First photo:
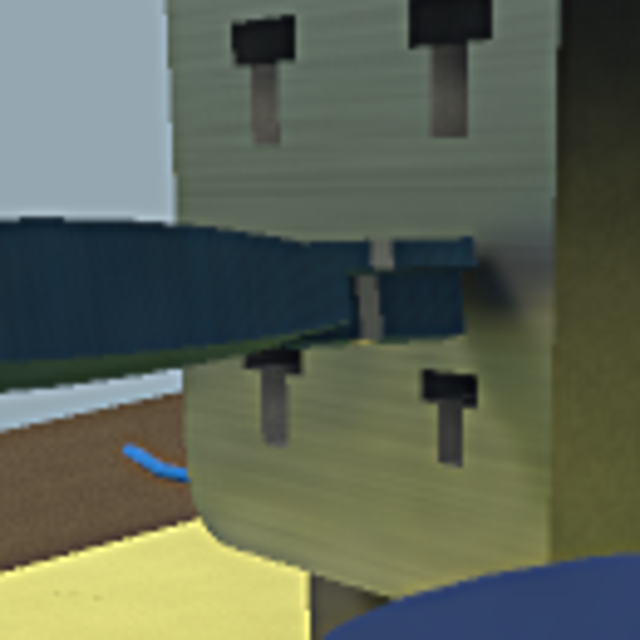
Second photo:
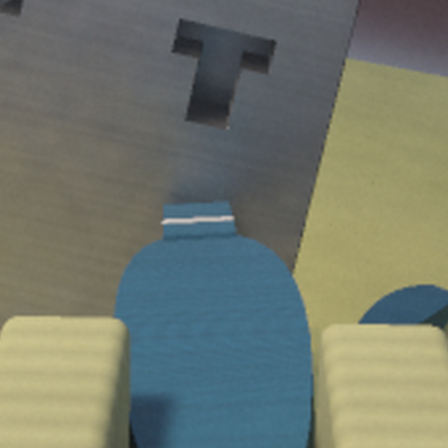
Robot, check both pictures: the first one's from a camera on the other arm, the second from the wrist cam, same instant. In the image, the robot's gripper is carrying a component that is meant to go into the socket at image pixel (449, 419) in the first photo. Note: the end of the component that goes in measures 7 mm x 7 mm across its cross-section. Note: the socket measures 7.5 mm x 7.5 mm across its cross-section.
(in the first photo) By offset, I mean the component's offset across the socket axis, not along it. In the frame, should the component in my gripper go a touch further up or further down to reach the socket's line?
down
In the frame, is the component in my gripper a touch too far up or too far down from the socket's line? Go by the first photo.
up
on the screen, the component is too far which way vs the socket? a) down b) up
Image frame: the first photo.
b
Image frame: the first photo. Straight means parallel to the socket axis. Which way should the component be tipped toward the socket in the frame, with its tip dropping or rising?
rising
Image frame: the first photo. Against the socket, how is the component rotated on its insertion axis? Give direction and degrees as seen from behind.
Anticlockwise 15°
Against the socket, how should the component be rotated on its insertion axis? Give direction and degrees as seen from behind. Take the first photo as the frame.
Clockwise 15°
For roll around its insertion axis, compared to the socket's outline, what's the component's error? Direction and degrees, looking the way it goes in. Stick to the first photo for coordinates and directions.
Counterclockwise 15°
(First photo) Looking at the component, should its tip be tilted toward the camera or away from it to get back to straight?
toward
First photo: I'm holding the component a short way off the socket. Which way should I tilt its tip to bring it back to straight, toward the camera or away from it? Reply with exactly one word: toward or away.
toward
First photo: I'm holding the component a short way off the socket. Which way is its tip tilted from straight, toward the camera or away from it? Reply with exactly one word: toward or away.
away
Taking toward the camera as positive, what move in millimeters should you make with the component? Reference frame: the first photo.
-3 mm
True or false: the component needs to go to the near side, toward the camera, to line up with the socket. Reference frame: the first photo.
False
